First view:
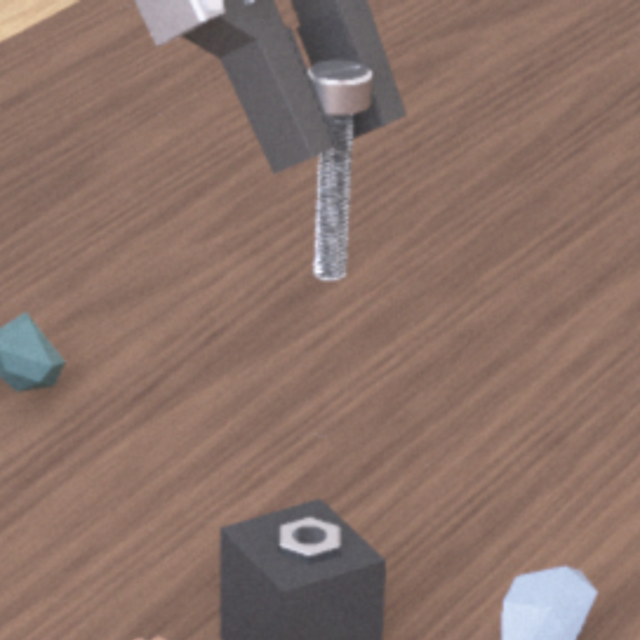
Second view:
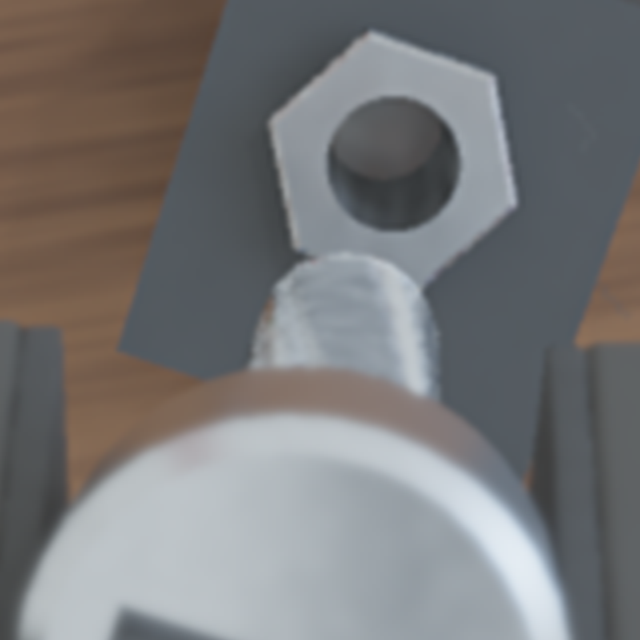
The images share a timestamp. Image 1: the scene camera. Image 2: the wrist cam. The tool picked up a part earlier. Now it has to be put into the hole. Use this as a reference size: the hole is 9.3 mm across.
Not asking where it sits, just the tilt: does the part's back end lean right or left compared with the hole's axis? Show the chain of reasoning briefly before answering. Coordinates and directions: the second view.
Tip at (347, 339)
30 mm back along its center line: (321, 506)
If it were straight, that would be at (357, 493)
The difference has a component of 36.5 px left
At about 29.31 px/mm, that's 36.5 / 29.31 = 1.2 mm
Its back end leans asin(1.2 / 30) = 2° that way, so its tip points right
Answer: Left
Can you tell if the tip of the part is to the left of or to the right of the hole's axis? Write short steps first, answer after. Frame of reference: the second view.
Tip at (347, 339), hole at (393, 164)
Gap along the axis ≈ 73.8 mm
Pushed straight in, it lands at (335, 151)
Its miss has a component of 58.6 px left
Scale that way ≈ 14.59 px/mm
Offset = 58.6 / 14.59 = 4.0 mm
Answer: Left
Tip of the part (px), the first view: (329, 274)
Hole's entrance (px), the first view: (309, 535)
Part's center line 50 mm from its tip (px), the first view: (339, 74)
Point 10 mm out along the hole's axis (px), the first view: (310, 502)
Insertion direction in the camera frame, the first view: [0.03, 0.80, 0.60]
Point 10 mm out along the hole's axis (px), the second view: (397, 182)
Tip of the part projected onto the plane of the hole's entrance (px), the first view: (322, 530)
